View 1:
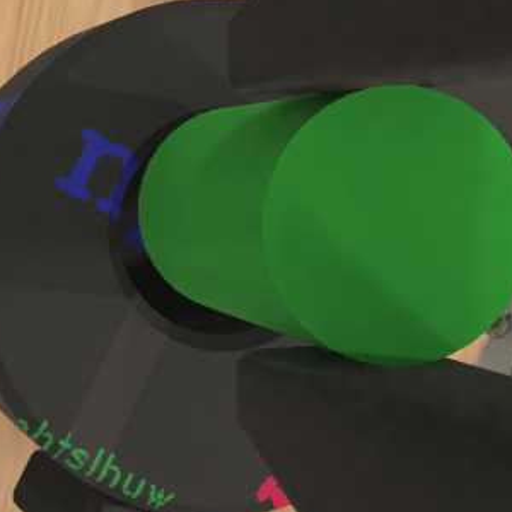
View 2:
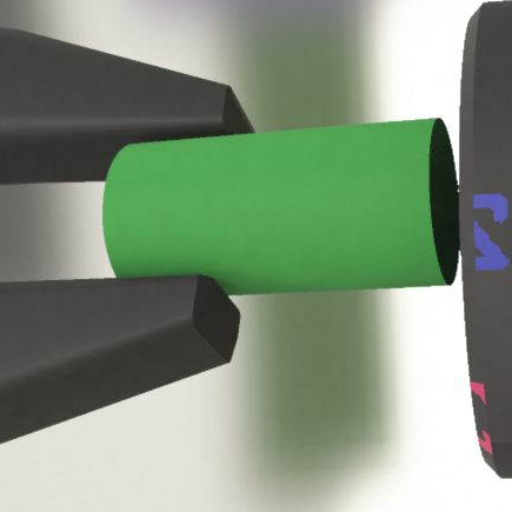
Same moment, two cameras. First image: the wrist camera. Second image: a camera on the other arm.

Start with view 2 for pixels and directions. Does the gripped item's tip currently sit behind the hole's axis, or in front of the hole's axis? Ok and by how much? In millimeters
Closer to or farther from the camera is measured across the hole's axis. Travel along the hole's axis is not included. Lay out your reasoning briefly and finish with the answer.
View 2: tip at [445, 201], hole at [484, 215]
View 1: tip at [238, 209], hole at [226, 229]
Let g be the gap along the axis, d the offset away from view 2's camera, and s the offset downward in view 2
s ≈ -2.1 mm
In view 2 it looks 5.0 mm out along the axis: 1.0 g - 0.08 d = 5.0
In view 1 it looks 1.0 mm out along the axis: 0.34 g - 0.89 d - 0.31 s = 1.0
Solving: g = 5.1 mm, d = 1.6 mm
Final answer: 1.6 mm behind
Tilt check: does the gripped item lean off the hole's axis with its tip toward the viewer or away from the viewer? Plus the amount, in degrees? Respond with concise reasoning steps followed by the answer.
Tip at [445, 201]
30 mm back along its center line: [237, 215]
If it were straight, that would be at [233, 209]
The difference has a component of 3.7 px away from the viewer
At about 2.32 px/mm, that's 3.7 / 2.32 = 1.6 mm
Its tail end leans asin(1.6 / 30) = 3° that way, so its tip points toward the viewer
Final answer: 3° toward
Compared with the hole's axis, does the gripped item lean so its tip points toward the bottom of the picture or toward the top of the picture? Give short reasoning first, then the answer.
Tip at [445, 201]
30 mm back along its center line: [237, 215]
If it were straight, that would be at [233, 209]
The difference has a component of 5.9 px toward the bottom of the picture
At about 7.09 px/mm, that's 5.9 / 7.09 = 0.8 mm
Its tail end leans asin(0.8 / 30) = 2° that way, so its tip points toward the top of the picture
Final answer: Up
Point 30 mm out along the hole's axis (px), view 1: [333, 242]
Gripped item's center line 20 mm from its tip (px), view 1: [297, 215]
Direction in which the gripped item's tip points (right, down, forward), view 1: [-0.13, 0.00, 0.99]
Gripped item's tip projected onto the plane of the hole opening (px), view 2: [484, 200]
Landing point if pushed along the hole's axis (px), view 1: [222, 207]
